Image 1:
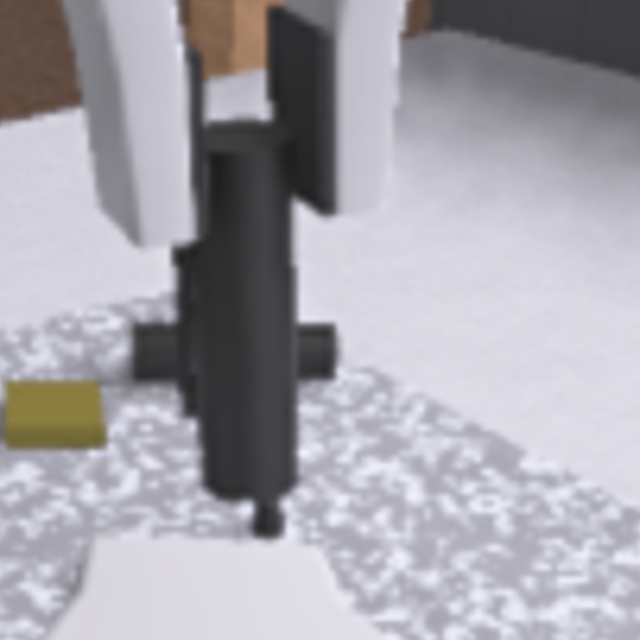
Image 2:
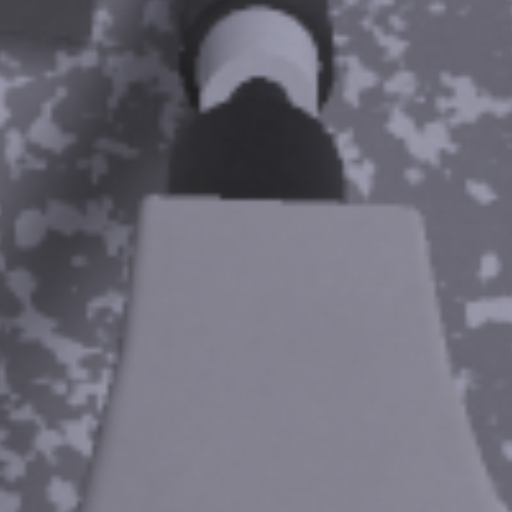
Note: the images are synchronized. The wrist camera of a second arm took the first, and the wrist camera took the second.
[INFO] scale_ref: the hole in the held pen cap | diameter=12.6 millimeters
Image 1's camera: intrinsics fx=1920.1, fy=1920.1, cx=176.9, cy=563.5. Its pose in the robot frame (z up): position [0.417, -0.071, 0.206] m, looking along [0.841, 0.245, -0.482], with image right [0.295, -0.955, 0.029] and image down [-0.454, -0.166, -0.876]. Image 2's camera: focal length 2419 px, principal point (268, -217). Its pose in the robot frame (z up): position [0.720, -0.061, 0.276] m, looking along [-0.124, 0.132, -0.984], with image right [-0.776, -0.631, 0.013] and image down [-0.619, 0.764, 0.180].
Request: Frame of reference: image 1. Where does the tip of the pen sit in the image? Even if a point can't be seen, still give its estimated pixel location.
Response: (270, 484)
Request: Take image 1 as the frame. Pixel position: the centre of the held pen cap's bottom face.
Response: (249, 482)
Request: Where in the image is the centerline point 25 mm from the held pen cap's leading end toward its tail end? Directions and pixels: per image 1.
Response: (244, 331)
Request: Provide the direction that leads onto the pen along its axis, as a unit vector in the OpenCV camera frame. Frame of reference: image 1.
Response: [-0.03, 0.88, 0.48]
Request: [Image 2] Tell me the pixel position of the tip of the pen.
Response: (260, 138)
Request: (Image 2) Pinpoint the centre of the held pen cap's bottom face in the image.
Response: (255, 177)
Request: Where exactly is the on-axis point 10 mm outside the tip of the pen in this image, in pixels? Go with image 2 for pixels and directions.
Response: (261, 177)
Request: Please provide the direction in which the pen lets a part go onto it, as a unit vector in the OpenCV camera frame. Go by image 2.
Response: [-0.01, -0.18, 0.98]
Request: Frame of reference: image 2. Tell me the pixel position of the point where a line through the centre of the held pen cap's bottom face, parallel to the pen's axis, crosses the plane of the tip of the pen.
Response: (255, 174)
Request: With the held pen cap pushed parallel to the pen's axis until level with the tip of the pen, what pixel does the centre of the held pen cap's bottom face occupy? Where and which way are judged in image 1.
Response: (249, 486)
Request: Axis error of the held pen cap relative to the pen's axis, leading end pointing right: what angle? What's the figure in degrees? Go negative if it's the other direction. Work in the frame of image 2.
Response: +0.9
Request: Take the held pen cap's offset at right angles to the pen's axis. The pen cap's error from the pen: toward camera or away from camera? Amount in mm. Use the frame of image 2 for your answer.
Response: Away from camera, 3.3 mm.
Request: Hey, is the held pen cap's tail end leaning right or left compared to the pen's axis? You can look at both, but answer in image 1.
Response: left
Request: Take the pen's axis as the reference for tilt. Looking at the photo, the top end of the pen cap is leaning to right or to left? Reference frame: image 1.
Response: left
